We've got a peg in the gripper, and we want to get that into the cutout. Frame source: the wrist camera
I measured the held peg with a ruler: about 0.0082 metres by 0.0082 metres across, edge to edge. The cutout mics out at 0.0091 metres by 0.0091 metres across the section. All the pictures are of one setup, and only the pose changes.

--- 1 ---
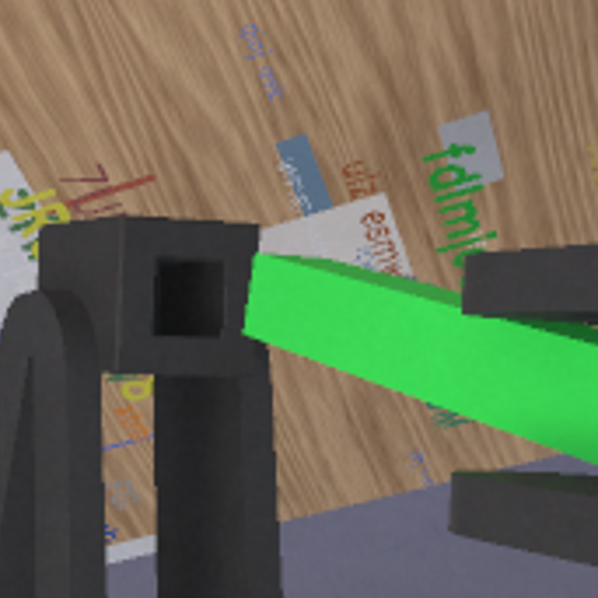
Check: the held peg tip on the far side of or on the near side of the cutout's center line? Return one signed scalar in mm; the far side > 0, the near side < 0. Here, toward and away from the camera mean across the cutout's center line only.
-2.8
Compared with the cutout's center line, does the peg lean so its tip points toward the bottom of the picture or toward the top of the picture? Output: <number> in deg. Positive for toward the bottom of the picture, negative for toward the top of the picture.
-9.9
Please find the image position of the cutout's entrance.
[189, 297]

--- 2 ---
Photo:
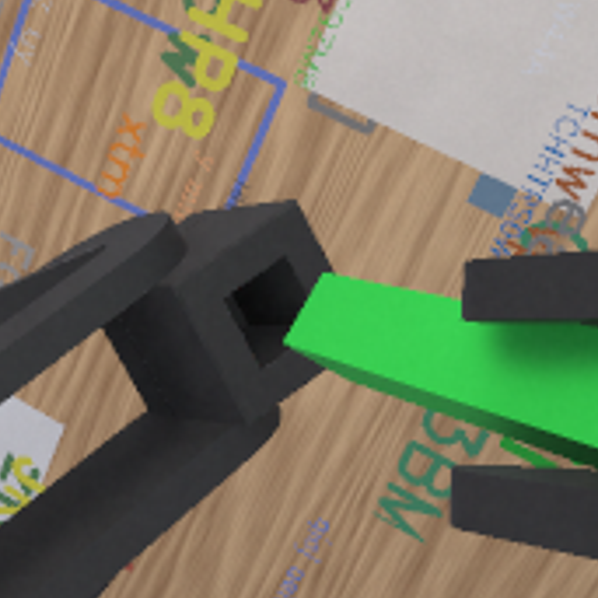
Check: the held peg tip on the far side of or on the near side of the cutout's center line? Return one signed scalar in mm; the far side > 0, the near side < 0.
-1.0
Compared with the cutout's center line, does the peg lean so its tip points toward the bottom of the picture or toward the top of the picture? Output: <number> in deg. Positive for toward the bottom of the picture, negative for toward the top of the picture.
-6.2
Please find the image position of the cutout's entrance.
[274, 312]

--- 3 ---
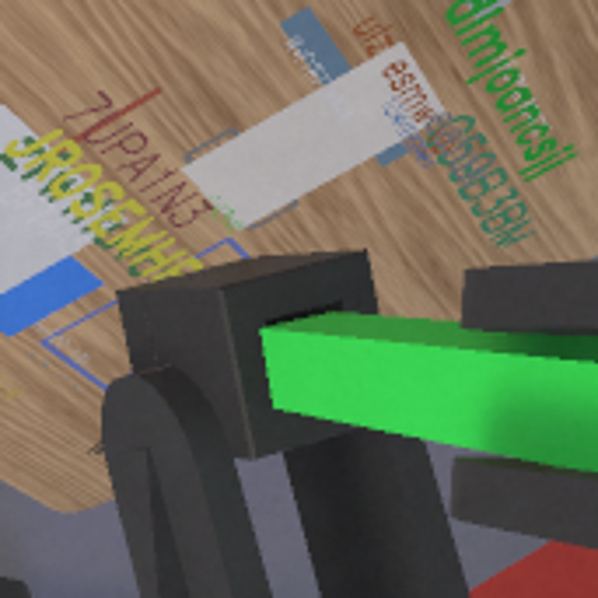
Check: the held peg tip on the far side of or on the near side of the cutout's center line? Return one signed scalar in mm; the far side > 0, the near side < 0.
-2.3
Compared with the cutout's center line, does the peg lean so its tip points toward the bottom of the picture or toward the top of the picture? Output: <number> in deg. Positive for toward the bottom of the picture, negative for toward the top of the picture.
-2.4
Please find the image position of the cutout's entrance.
[312, 353]

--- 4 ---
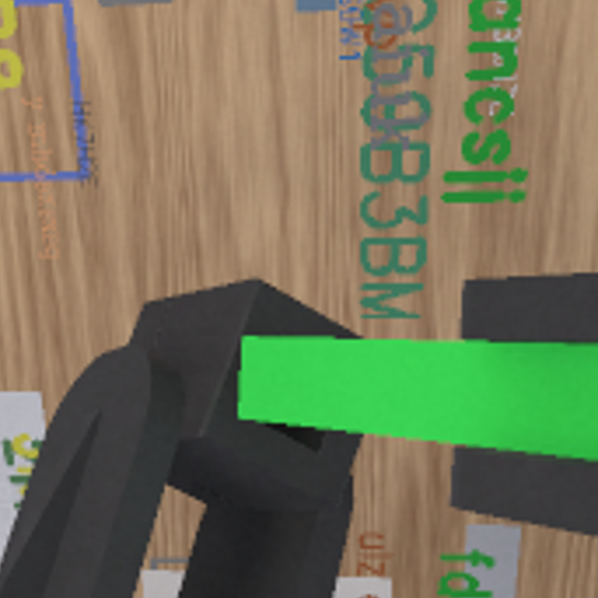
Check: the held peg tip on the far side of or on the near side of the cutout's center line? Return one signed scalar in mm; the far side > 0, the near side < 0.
-4.3
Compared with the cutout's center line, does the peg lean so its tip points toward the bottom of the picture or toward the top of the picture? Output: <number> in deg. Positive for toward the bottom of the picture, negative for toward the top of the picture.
-5.7
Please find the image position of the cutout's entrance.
[299, 394]

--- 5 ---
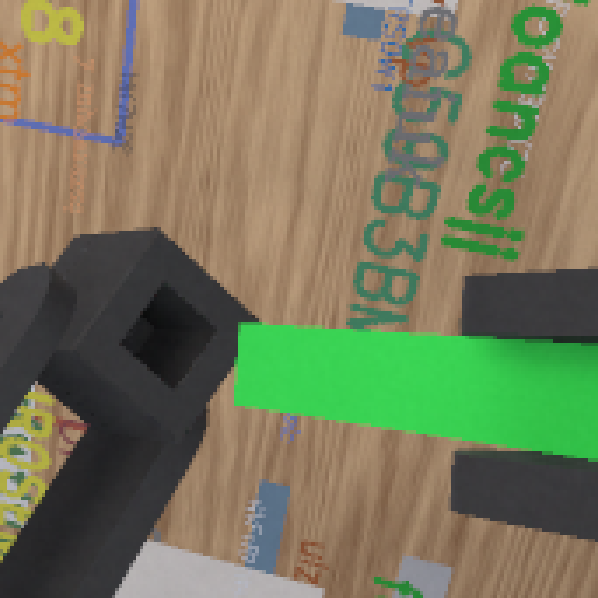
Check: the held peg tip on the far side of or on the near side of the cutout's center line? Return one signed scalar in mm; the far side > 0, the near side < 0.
-2.9
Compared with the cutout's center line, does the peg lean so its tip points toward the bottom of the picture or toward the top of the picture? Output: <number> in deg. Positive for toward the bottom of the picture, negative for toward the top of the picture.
-1.2
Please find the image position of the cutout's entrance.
[170, 336]

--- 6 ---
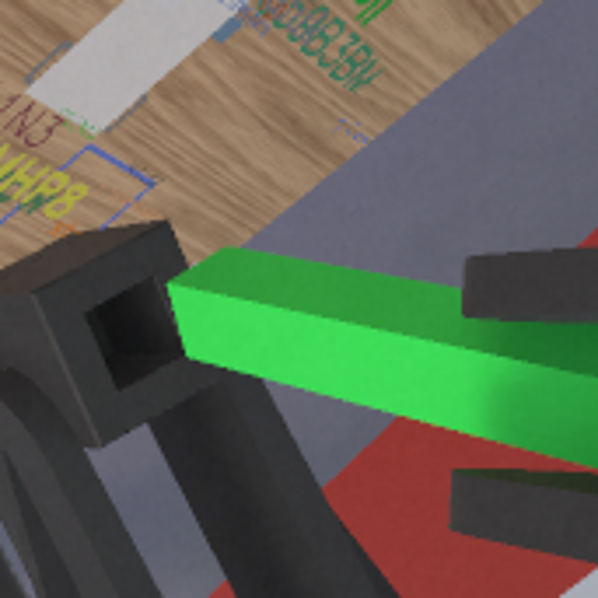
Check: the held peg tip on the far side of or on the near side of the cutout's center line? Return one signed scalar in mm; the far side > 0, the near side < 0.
1.1
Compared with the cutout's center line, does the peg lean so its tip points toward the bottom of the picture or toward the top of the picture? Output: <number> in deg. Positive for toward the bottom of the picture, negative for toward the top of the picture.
-11.0
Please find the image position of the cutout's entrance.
[135, 333]

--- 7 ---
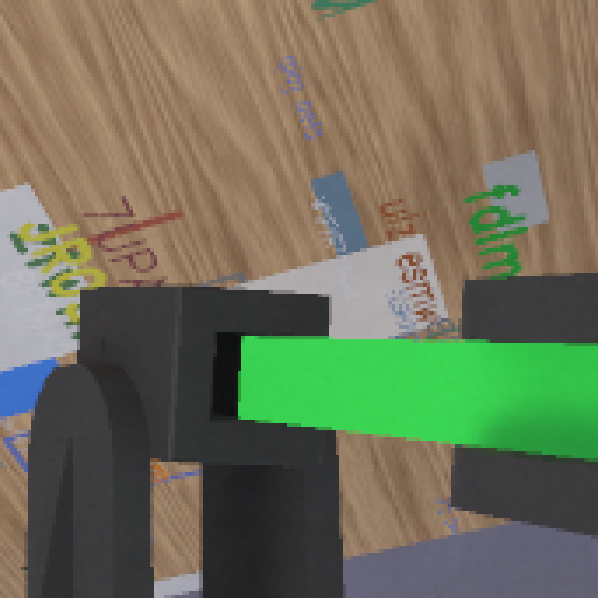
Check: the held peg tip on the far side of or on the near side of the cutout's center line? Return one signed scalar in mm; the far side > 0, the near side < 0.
0.0
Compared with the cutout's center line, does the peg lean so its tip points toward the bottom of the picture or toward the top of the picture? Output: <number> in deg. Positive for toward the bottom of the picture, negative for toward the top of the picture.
0.0
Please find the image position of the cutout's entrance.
[252, 377]

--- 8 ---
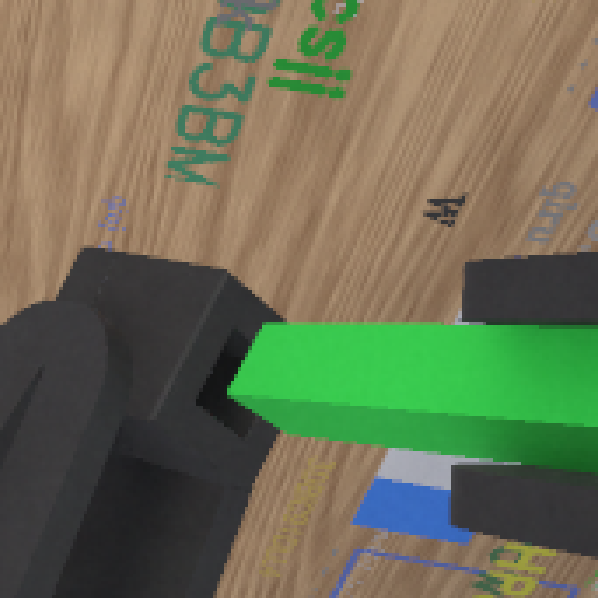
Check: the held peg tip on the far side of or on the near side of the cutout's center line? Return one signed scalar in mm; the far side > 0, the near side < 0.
-4.5
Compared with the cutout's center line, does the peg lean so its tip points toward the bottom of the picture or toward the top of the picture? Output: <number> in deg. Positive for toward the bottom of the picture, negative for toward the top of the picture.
4.8
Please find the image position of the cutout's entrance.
[239, 384]
